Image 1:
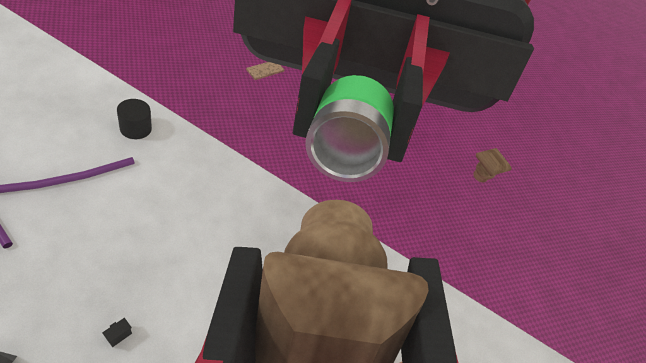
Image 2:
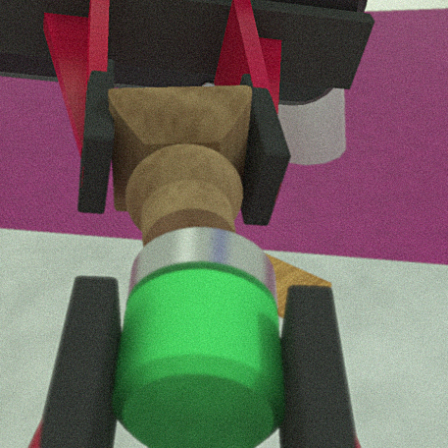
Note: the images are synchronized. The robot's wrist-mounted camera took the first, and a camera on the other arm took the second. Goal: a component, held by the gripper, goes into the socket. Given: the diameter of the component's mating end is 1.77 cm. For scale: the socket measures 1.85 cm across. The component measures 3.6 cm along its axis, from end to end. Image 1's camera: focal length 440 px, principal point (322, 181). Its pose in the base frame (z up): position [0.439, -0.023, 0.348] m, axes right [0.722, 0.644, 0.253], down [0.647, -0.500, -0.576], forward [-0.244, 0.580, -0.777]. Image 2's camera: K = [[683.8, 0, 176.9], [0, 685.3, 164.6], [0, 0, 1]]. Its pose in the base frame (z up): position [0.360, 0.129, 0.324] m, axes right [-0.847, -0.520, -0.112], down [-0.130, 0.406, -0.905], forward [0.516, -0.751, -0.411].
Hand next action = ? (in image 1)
Tilt the component's back end 7 degrees left, pivoting on its tip. Shift the component 3 mm left and 10 mm to the near side. Then guide it straight in.
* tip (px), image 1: (336, 225)
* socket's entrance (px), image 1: (346, 148)
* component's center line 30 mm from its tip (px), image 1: (331, 330)
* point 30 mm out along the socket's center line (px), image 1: (326, 223)
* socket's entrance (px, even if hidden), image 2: (202, 280)
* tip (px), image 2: (189, 242)
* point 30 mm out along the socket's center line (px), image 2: (206, 164)
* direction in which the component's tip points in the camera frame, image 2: [0.07, 0.62, -0.78]
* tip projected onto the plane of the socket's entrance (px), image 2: (184, 322)
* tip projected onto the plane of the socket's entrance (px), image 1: (347, 179)

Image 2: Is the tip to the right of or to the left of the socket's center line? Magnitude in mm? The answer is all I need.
left, 2 mm

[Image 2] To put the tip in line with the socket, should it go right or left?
right

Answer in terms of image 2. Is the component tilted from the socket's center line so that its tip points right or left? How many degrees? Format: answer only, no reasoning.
right, 7 degrees
